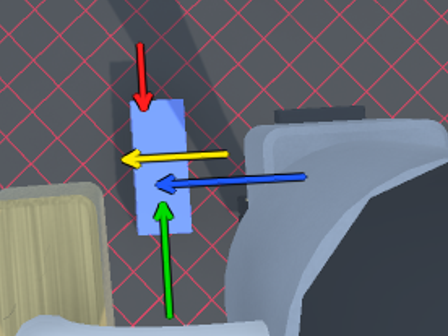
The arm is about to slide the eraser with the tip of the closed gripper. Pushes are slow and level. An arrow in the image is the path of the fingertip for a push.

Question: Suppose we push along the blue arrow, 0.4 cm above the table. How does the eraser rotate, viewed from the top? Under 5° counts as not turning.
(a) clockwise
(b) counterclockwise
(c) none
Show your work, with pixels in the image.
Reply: The push goes from (303, 176) to (159, 184).
In the image, it goes mostly left.
The center of mass is at (159, 165).
The push's line passes below the center of mass.
Pushing left, below the center of mass, turns it clockwise.
Answer: a
